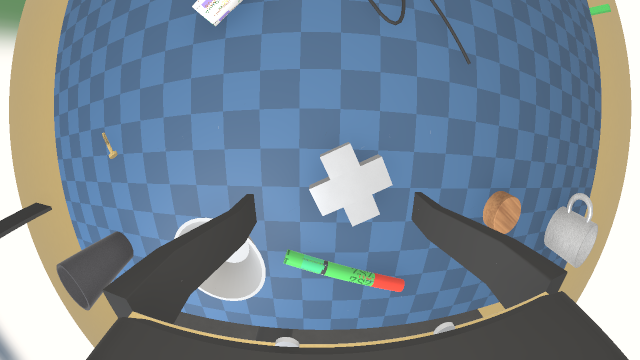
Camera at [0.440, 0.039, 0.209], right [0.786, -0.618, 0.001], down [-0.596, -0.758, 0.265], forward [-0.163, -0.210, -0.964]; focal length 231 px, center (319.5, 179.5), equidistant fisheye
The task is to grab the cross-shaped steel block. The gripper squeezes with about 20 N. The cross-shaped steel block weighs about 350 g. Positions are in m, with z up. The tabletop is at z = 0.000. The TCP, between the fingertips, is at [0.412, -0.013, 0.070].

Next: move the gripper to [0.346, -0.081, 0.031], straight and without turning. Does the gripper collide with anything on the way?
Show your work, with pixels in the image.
Path of the gripper's tip: [335, 208] to [320, 280]
Height above the table: 0.070 m to 0.031 m
After 0.077 m, a finger hits the bowl at [261, 275].
Answer: Yes.
